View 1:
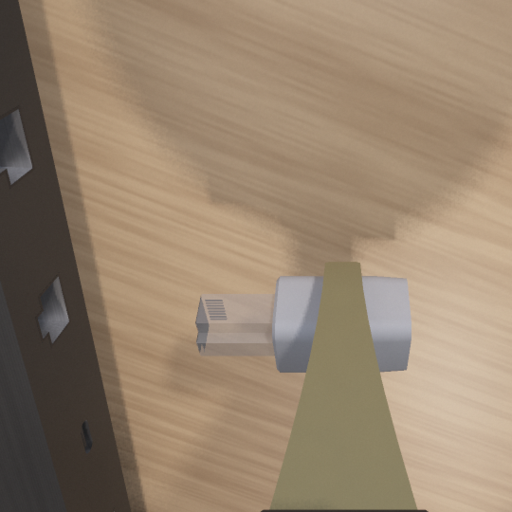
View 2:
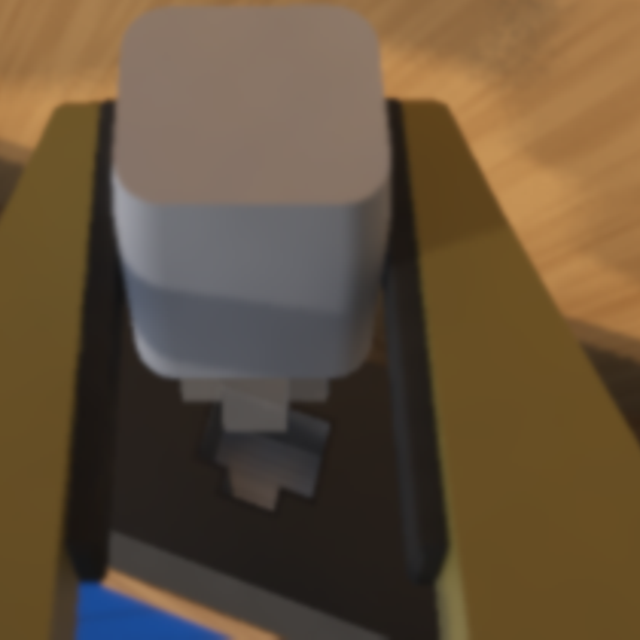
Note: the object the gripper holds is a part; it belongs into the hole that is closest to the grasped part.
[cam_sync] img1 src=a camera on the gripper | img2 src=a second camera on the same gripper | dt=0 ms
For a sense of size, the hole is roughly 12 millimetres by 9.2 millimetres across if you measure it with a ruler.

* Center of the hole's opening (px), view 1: [55, 309]
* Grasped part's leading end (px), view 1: [202, 324]
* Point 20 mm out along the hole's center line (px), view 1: [149, 315]
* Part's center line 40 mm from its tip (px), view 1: [402, 324]
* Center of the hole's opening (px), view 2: [264, 439]
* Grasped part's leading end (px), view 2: [254, 359]
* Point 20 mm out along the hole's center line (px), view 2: [258, 383]
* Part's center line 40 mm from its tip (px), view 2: [250, 106]
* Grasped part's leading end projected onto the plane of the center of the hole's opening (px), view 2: [263, 453]
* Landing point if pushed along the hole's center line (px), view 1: [52, 314]
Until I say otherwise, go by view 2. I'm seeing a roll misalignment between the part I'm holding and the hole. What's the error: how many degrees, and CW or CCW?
18° CCW
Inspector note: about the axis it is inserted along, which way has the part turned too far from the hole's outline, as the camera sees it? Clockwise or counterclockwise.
counterclockwise
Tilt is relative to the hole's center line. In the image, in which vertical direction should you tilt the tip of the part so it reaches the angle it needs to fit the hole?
Up
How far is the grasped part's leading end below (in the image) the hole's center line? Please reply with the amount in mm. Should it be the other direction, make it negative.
1.2
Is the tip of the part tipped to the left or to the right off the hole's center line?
Left
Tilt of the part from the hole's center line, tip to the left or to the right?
Left
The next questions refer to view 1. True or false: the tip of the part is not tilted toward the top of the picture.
True
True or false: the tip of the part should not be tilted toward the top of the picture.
False
